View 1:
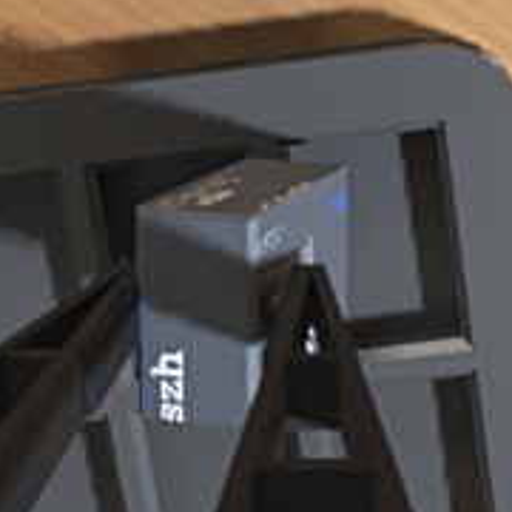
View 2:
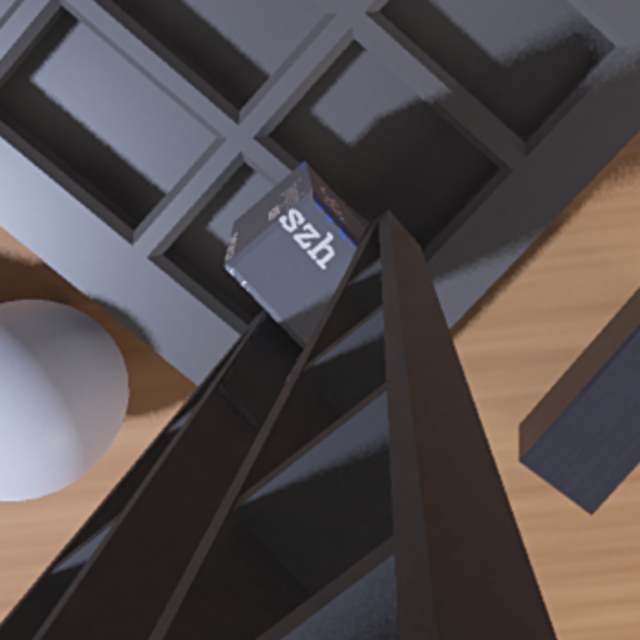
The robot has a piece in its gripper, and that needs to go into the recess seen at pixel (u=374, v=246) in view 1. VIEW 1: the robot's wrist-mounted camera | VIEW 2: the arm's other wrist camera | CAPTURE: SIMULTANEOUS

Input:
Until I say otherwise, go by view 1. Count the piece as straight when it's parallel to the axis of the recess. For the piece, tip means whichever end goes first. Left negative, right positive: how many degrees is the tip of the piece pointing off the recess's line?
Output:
14.3°

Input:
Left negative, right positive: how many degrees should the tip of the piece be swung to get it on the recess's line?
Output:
-14.3°

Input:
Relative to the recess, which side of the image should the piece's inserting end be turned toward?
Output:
Left

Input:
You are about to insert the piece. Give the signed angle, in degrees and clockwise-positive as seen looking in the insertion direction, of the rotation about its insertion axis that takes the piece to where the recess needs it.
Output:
-8.0°

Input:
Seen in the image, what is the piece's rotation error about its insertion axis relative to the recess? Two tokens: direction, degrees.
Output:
clockwise 8.0

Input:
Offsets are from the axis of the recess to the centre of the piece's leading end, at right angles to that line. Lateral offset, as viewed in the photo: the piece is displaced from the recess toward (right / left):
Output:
Left

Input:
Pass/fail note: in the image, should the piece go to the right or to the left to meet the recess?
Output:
To the right

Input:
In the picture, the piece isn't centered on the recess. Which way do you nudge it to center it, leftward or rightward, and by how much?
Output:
Rightward, 10.9 mm
